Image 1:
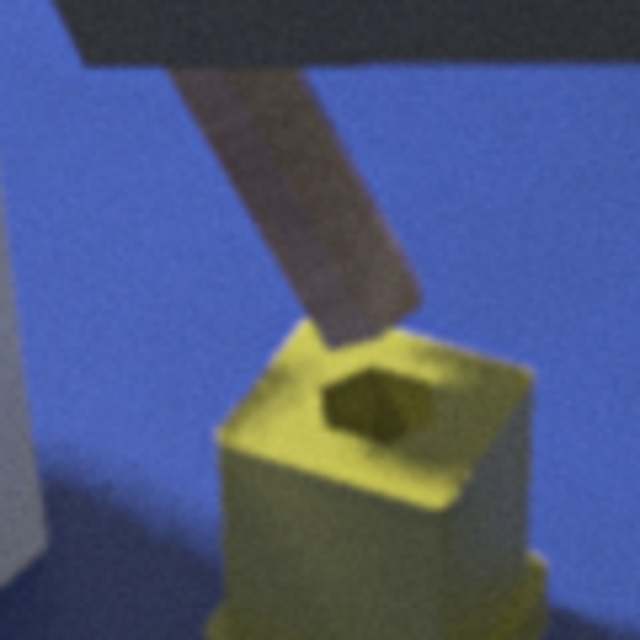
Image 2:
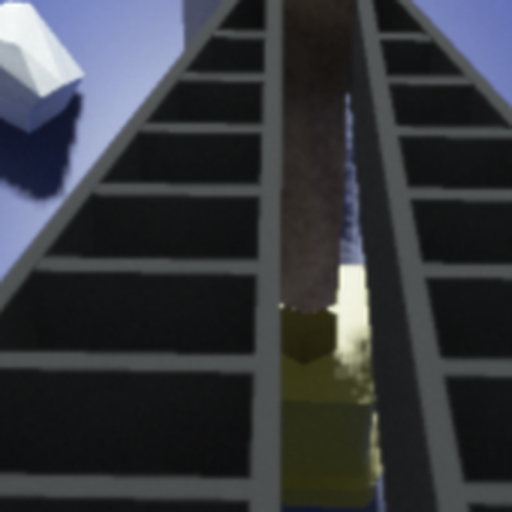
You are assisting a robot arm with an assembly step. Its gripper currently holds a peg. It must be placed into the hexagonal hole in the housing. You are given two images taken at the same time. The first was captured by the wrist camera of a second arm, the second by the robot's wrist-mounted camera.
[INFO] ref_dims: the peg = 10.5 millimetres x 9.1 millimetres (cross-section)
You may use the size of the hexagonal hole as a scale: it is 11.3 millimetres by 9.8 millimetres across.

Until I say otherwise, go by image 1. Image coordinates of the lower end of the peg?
(376, 319)

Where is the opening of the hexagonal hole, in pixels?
(377, 404)

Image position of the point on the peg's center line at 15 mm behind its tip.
(289, 166)

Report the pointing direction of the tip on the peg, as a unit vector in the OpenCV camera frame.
[0.46, 0.76, 0.45]

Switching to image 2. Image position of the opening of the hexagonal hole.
(304, 330)

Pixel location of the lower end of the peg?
(305, 296)

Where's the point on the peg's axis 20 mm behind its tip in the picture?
(310, 162)

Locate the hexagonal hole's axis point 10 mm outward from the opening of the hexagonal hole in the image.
(306, 292)

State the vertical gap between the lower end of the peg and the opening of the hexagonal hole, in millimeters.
9

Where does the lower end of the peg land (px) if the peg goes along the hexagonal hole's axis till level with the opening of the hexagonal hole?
(303, 330)

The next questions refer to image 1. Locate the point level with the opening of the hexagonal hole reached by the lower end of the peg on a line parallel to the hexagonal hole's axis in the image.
(377, 405)

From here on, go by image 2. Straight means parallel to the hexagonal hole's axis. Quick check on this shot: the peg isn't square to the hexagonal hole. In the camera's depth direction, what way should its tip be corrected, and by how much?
Away from the camera, 31°

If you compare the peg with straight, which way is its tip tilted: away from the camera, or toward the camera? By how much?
Toward the camera, 31 degrees

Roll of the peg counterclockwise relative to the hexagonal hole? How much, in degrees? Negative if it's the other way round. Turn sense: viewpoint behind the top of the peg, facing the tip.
1

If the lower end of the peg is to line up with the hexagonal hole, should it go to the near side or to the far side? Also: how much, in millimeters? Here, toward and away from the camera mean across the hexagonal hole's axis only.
0 mm
